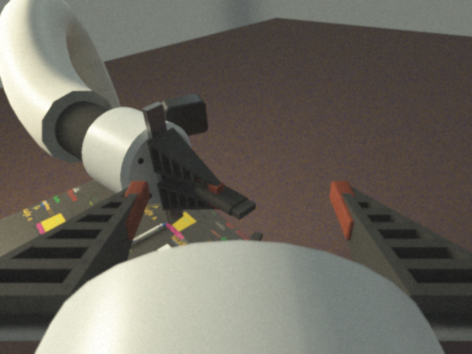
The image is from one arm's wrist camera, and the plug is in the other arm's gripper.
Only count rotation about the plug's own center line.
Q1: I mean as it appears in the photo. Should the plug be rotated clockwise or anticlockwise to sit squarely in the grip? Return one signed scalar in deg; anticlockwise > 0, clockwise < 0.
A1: 5
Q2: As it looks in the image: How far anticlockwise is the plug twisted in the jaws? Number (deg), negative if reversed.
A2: -5
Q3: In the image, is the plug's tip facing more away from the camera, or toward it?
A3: Toward
